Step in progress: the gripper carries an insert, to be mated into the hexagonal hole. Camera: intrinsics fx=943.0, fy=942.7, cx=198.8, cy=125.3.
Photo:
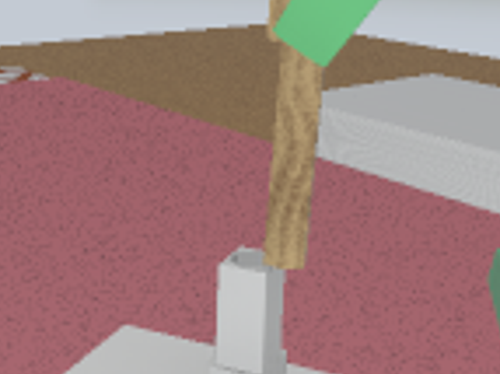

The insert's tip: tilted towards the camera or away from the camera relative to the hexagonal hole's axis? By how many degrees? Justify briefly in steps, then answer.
If it were straight, the insert would be seen about 68° from end-on
It's seen about 73° from end-on
Its back end leans 73 - 68 = 5° away from the camera, so its tip points towards the camera
Final answer: Towards, 5 deg
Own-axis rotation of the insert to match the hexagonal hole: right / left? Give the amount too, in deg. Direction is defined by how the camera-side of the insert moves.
Can't tell exactly from this view: somewhere between 31 deg left and 5 deg right. A closer look or another angle would help.
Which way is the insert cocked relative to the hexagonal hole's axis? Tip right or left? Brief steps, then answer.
Tip at [284, 262]
50 mm back along its center line: [301, 84]
If it were straight, that would be at [294, 86]
The difference has a component of 7.0 px right
At about 3.75 px/mm, that's 7.0 / 3.75 = 1.9 mm
Its back end leans asin(1.9 / 50) = 2° that way, so its tip points left
Final answer: Left
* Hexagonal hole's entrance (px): [252, 259]
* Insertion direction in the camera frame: [-0.03, 0.97, 0.24]
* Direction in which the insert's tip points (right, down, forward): [-0.07, 0.98, 0.16]
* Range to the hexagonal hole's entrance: 26.9 cm
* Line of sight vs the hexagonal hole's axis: 68 deg
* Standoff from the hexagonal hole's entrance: 0.7 mm
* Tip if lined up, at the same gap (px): [252, 257]
